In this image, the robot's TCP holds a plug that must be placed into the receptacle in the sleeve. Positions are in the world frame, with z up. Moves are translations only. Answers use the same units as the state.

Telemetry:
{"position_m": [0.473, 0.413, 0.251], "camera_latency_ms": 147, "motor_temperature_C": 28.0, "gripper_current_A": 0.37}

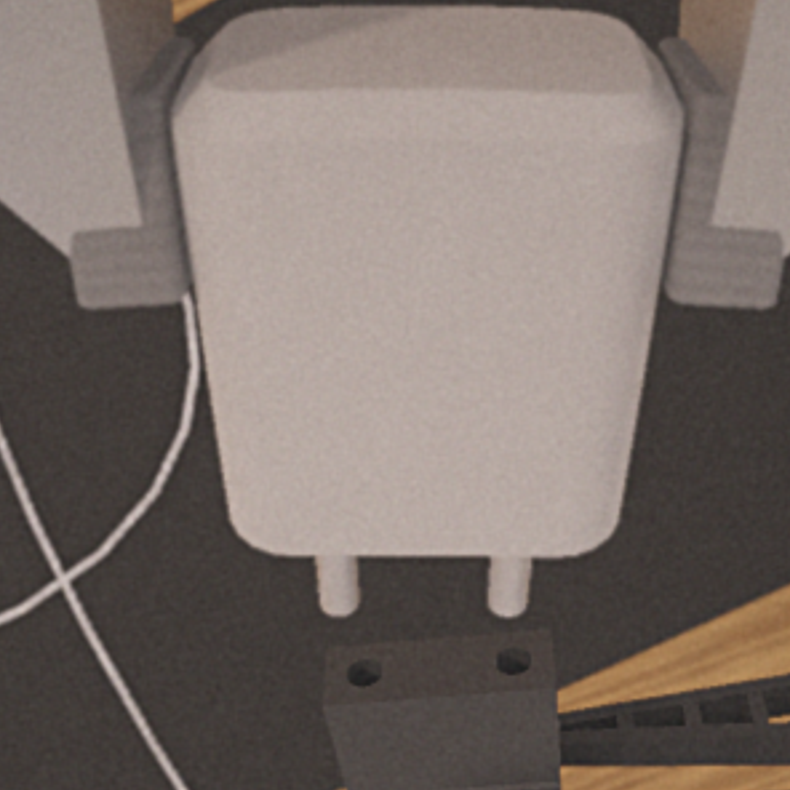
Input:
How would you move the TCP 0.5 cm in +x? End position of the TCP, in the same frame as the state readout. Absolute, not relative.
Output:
[0.478, 0.413, 0.251]
